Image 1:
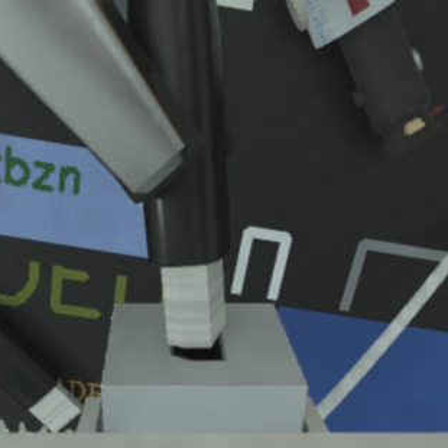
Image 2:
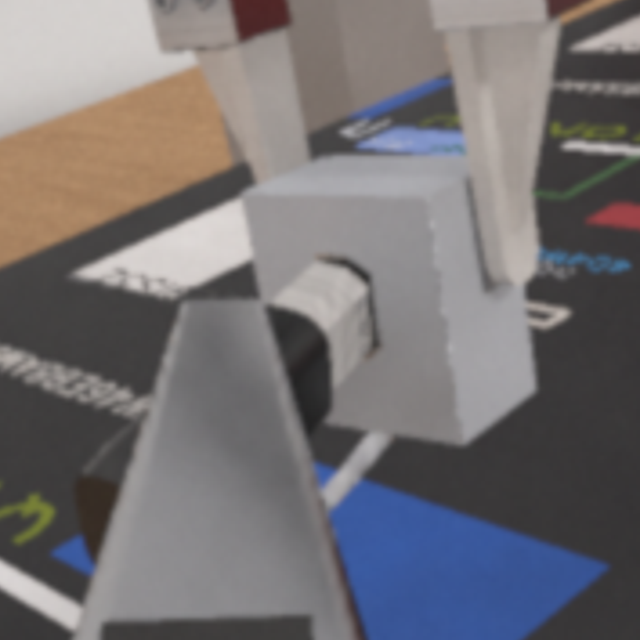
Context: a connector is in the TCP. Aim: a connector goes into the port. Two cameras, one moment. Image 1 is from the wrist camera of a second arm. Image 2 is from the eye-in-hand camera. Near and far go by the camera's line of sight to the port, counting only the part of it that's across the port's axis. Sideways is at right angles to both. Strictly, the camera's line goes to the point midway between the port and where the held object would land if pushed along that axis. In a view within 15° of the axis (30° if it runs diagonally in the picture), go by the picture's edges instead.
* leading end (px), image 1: [196, 336]
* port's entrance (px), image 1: [196, 342]
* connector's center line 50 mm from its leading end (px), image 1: [174, 29]
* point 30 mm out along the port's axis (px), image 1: [202, 175]
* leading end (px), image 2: [344, 311]
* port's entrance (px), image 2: [350, 308]
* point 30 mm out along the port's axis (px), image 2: [215, 386]
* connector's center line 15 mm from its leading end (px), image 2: [292, 363]
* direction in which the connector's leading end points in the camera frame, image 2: [0.52, -0.52, 0.68]
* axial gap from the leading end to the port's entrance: 1.3 mm
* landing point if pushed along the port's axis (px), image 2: [350, 308]
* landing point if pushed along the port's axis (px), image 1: [196, 342]
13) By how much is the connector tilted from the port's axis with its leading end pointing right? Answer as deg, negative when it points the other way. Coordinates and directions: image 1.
6
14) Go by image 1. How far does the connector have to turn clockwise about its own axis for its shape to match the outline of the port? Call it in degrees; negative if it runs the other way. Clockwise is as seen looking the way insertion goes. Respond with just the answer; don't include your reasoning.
-14
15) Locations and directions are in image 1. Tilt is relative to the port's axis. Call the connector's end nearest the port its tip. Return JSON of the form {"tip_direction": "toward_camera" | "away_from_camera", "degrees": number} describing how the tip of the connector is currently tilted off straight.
{"tip_direction": "toward_camera", "degrees": 8}
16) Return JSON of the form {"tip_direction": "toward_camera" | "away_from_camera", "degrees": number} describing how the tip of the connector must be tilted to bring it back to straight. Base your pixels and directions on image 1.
{"tip_direction": "away_from_camera", "degrees": 8}
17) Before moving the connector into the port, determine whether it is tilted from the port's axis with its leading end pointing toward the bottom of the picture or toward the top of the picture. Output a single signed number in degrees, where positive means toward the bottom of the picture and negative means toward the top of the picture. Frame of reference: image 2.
-10
